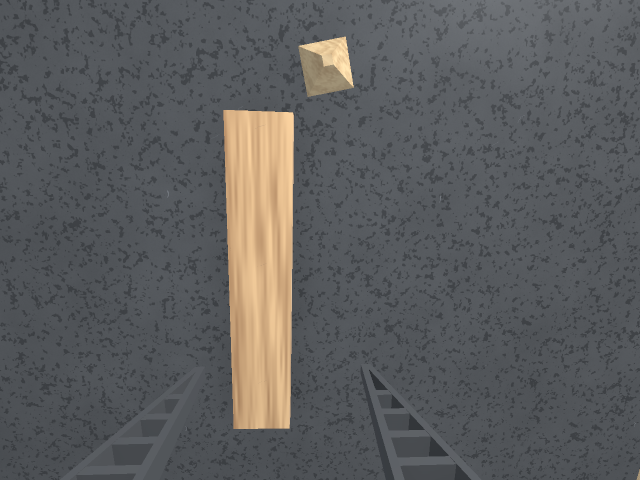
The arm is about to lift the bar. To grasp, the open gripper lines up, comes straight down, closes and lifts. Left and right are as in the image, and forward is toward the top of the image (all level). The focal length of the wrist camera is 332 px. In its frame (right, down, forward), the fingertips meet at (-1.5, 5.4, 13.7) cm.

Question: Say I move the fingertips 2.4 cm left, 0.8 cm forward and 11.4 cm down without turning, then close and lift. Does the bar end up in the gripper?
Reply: Yes

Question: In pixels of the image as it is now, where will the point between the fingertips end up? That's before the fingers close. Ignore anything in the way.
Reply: (260, 268)

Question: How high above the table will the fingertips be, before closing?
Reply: 0.6 cm

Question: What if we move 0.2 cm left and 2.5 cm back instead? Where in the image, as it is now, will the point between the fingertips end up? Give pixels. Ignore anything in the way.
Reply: (280, 421)
